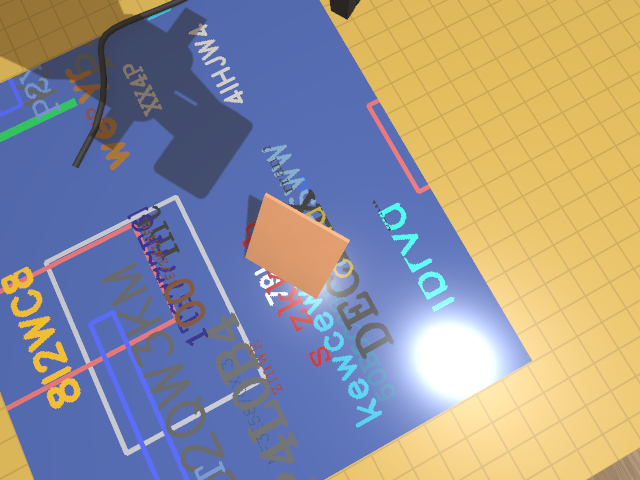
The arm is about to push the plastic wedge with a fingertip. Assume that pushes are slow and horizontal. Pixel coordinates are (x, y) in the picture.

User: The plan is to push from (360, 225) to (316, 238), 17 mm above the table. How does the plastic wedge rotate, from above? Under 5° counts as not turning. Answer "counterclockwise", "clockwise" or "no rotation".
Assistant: clockwise
